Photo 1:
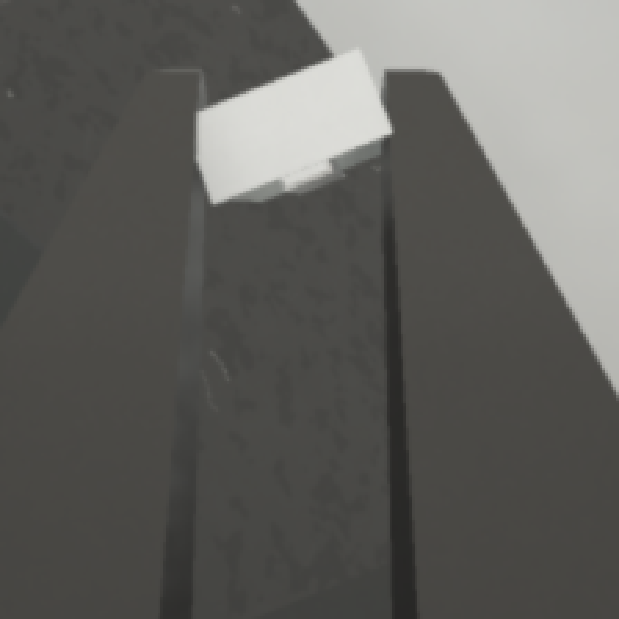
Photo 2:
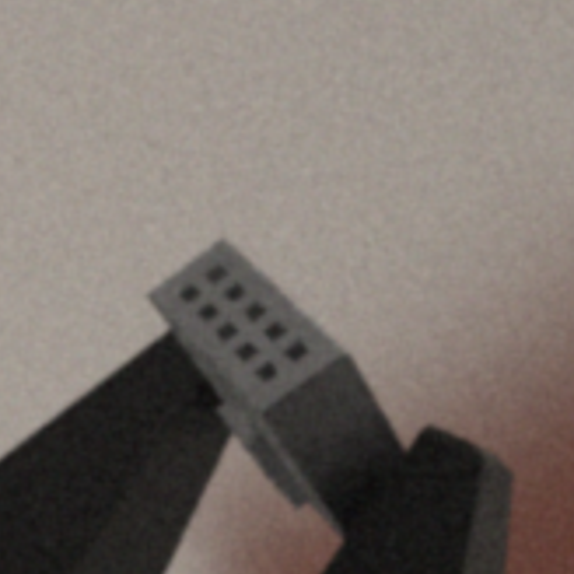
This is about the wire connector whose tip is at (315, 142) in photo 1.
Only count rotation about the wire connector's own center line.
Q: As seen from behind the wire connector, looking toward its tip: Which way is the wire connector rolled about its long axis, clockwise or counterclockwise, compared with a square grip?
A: Counterclockwise
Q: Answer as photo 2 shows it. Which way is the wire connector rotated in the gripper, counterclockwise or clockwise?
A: Clockwise
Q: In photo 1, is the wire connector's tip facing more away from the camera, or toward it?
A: Away
